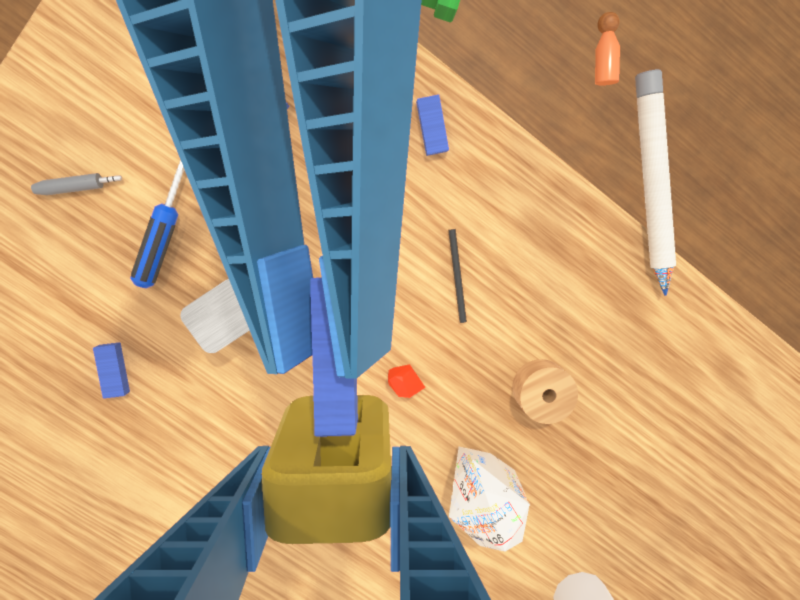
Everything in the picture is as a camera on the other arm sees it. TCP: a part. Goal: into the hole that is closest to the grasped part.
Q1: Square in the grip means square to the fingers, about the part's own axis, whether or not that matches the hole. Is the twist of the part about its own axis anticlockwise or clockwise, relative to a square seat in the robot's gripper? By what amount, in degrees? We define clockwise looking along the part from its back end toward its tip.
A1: Anticlockwise, 27°
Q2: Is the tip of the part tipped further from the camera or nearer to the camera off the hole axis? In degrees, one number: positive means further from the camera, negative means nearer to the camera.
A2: -12
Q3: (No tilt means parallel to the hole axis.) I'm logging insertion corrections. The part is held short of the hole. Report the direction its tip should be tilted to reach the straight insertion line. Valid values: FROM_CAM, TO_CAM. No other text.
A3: FROM_CAM
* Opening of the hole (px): (338, 449)
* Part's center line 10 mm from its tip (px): (336, 385)
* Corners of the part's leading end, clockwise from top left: (321, 421), (357, 420), (355, 435), (314, 437)
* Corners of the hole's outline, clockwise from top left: (320, 434), (360, 434), (358, 465), (313, 466)
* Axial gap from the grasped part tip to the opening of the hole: 6 mm
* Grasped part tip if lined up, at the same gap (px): (337, 427)
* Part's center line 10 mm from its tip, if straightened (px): (336, 387)
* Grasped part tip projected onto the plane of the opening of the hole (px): (338, 450)
